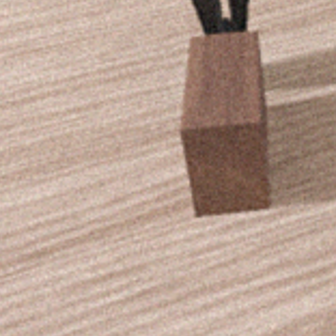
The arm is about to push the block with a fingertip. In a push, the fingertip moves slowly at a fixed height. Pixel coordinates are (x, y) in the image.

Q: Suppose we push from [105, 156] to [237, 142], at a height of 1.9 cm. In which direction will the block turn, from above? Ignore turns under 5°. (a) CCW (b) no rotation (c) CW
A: a
